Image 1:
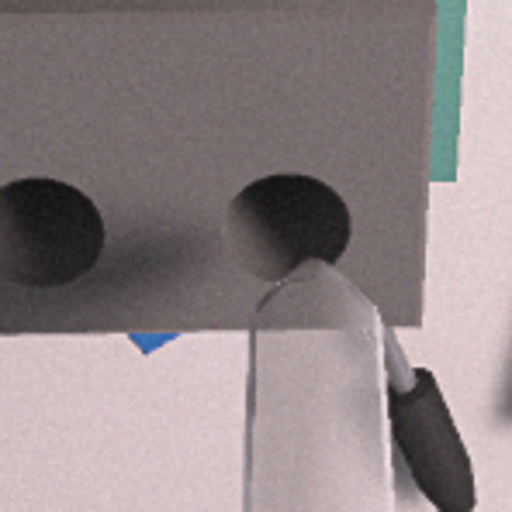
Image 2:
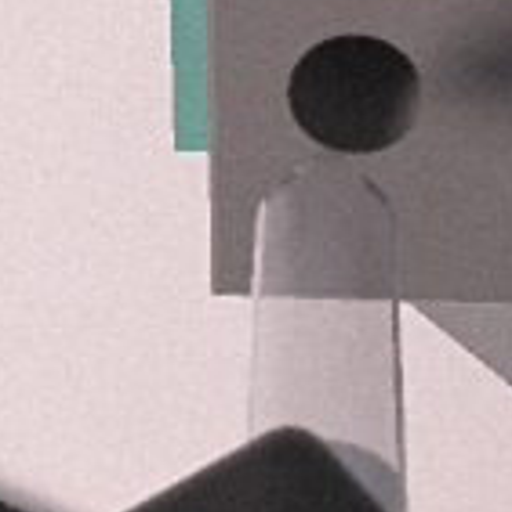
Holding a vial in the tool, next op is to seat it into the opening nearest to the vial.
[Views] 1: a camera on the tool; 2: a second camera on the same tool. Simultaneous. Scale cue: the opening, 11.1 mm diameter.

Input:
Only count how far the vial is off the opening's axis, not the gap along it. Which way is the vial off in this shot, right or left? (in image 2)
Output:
It's off to the left.
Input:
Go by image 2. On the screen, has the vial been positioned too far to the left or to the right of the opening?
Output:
It has been positioned too far to the left.
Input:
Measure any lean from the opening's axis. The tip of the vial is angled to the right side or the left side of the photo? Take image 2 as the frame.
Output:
It is angled to the left side.
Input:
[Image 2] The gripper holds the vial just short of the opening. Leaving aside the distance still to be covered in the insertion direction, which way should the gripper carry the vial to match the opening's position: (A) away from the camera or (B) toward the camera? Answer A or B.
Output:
B
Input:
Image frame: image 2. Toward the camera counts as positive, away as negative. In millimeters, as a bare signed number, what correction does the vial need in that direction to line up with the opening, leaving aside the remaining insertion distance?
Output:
1.5
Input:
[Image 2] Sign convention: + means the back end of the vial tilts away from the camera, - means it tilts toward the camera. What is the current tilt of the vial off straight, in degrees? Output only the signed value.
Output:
+1.6
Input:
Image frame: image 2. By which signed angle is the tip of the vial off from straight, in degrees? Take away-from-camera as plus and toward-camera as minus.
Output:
-1.6°
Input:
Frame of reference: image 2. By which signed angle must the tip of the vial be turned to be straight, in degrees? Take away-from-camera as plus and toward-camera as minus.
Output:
+1.6°
